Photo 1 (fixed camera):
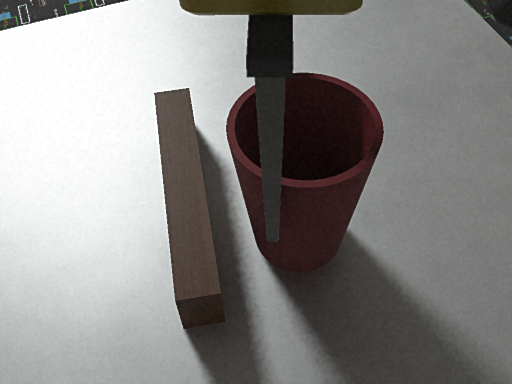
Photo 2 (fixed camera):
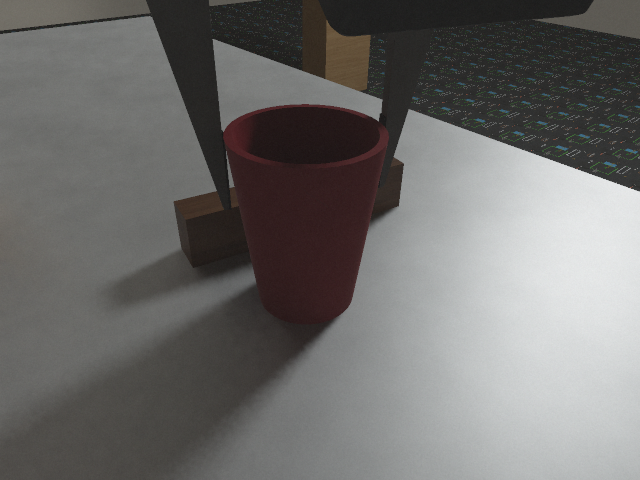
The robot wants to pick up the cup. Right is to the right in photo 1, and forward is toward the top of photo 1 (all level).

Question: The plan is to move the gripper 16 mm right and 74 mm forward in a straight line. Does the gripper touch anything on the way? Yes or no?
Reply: Yes
